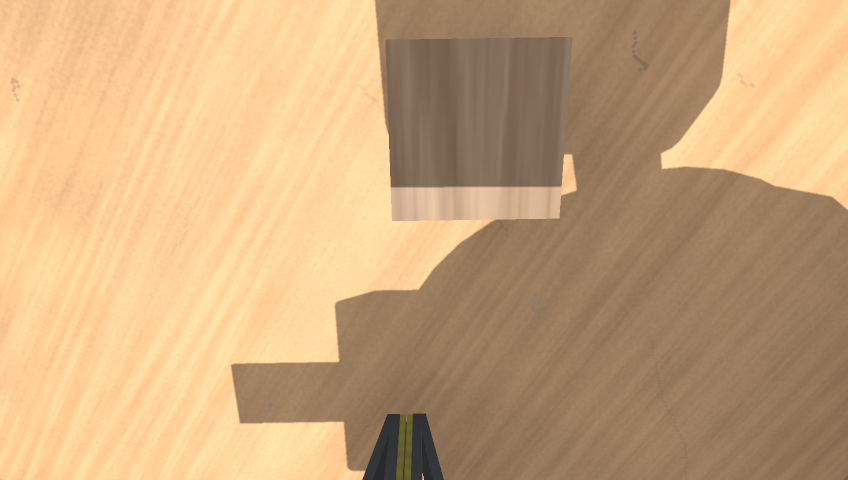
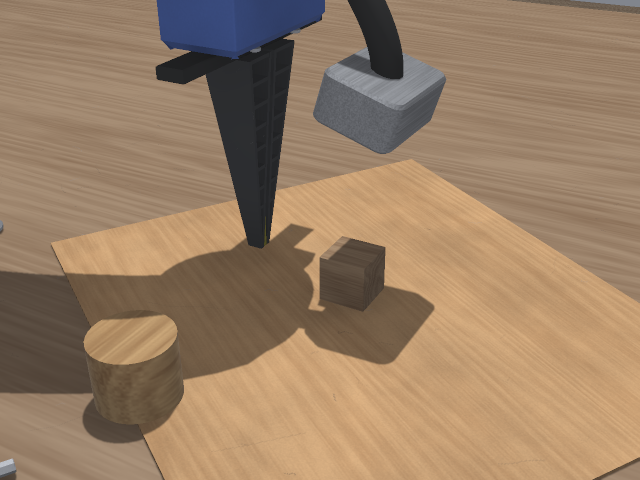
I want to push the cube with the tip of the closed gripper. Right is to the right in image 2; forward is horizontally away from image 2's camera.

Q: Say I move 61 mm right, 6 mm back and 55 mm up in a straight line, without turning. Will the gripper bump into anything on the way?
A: No
